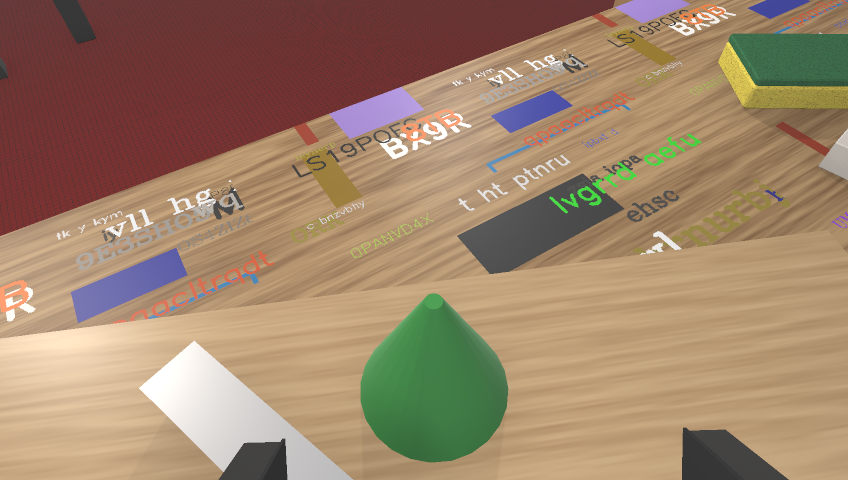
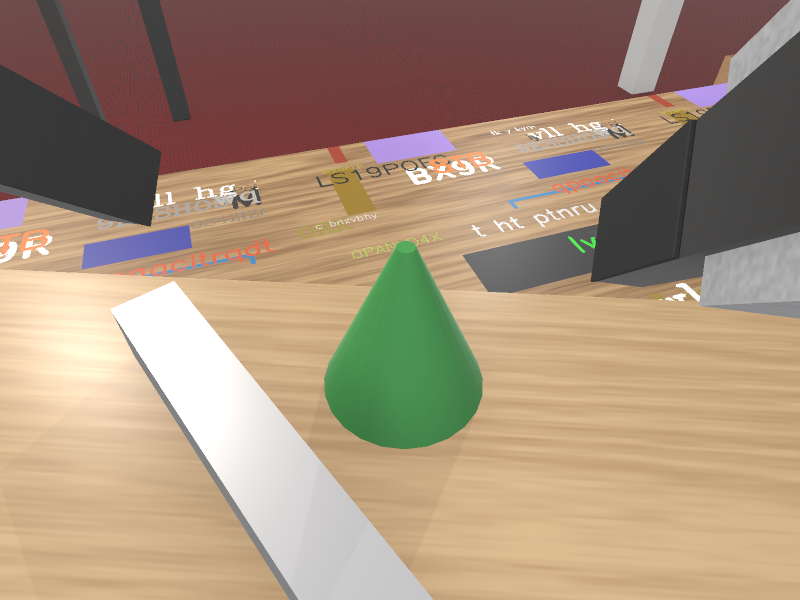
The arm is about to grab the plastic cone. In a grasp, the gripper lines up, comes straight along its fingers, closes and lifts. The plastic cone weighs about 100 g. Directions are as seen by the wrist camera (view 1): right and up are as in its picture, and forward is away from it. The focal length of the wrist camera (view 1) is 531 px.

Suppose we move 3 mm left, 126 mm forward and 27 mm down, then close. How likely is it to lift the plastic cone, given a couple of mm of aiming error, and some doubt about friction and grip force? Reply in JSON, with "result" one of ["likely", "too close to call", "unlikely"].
{"result": "unlikely"}

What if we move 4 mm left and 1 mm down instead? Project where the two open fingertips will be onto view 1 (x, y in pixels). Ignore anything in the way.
(263, 476) and (658, 465)

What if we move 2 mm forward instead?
(290, 466) and (676, 456)
